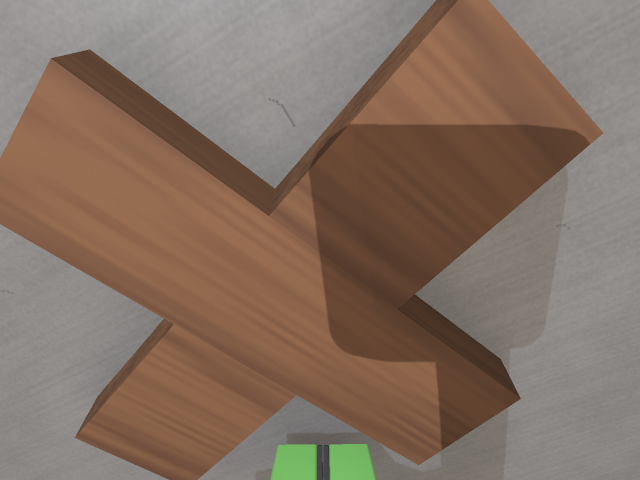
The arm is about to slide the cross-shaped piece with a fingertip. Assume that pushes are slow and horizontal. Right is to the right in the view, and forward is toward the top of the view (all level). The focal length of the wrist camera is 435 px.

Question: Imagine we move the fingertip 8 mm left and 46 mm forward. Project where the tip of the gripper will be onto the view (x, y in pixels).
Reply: (280, 308)

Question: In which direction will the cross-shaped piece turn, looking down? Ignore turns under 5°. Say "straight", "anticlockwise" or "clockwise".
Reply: straight
